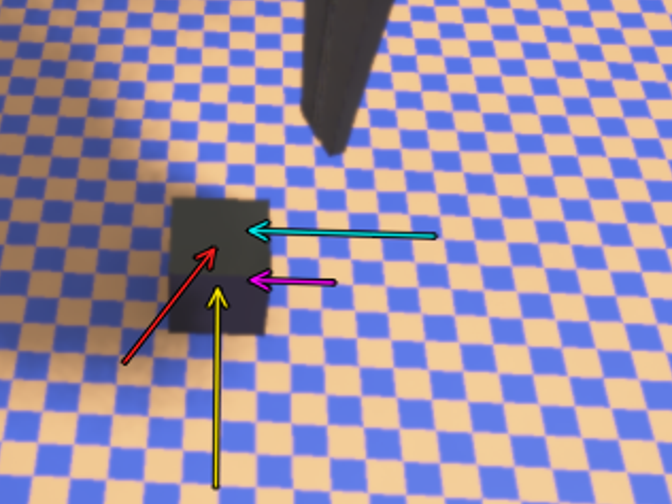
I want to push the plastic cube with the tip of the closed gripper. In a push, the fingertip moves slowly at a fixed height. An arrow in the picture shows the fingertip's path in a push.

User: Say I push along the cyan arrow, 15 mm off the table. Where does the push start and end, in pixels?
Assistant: From (434, 236) to (250, 230)

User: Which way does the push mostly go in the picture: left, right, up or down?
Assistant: left

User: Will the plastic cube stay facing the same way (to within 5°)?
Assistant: No
